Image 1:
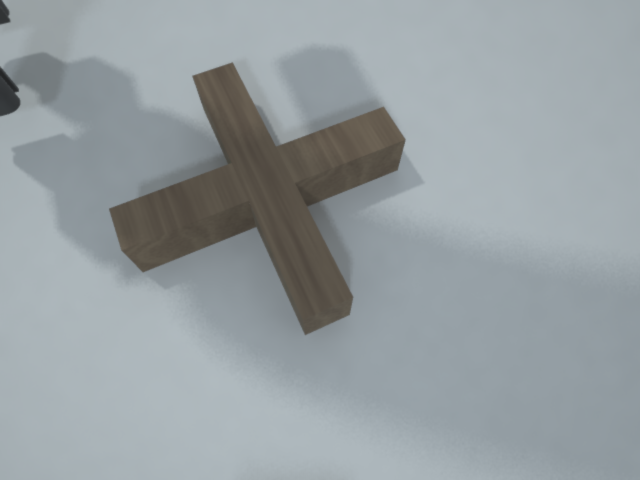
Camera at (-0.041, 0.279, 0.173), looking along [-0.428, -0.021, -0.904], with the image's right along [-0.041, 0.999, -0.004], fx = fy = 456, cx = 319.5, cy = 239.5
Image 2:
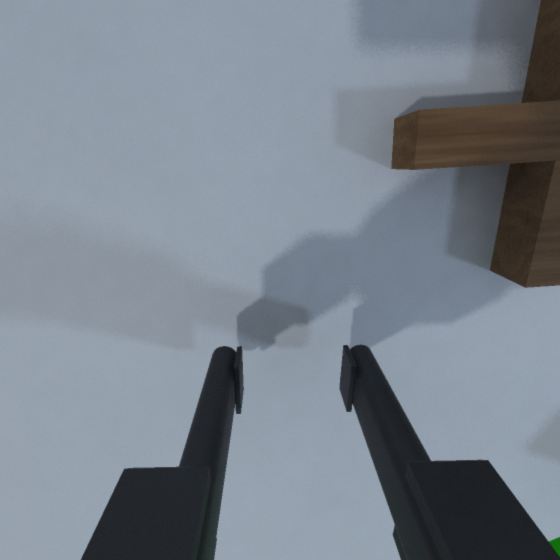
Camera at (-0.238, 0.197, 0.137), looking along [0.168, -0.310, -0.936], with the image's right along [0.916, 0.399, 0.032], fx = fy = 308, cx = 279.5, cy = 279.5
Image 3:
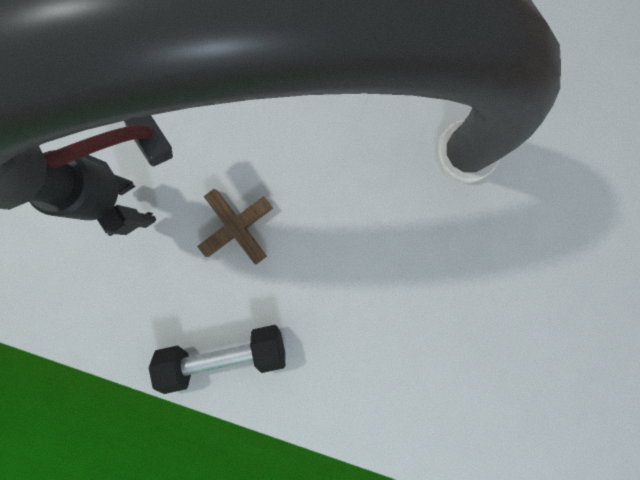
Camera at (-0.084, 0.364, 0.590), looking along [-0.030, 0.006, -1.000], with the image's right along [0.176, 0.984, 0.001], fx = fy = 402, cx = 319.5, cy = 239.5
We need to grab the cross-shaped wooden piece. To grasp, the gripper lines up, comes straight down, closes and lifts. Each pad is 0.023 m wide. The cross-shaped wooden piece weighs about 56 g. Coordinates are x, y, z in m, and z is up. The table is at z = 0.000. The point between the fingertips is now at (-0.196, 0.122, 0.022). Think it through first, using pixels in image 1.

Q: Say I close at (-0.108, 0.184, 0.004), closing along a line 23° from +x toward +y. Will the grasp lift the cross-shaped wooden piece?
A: Open fingertips: (85, 216) and (101, 311)
Their height above the table: 0.004 m
Way in: clear.
Between the pads: nothing. They close 0.004 m to the side of it.
Answer: No.
